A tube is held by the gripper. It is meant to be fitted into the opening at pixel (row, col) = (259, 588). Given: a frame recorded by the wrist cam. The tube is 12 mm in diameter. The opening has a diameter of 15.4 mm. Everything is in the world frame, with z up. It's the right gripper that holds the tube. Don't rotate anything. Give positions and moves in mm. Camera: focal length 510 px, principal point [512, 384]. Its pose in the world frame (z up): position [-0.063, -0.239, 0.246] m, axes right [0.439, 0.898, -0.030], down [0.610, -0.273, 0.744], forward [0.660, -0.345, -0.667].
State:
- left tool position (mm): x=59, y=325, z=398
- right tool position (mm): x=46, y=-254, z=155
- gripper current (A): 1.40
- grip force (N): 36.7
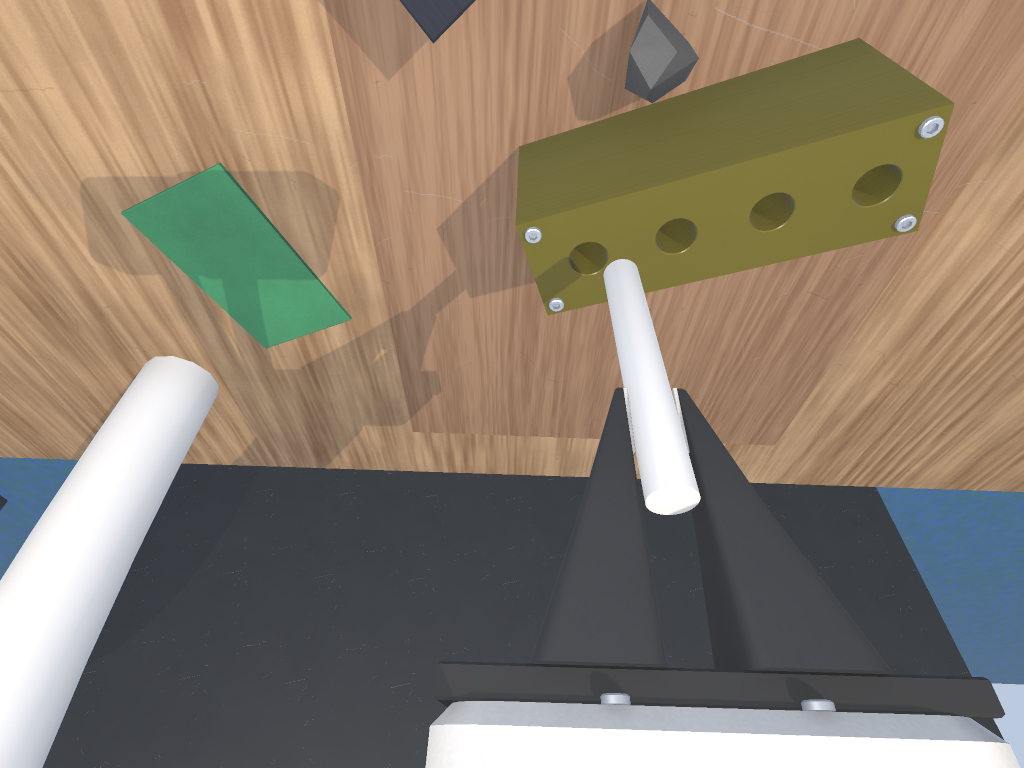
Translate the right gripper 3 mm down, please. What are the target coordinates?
x=46, y=-254, z=152

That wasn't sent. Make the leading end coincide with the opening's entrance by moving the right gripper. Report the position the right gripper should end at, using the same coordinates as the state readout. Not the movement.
x=53, y=-266, z=130
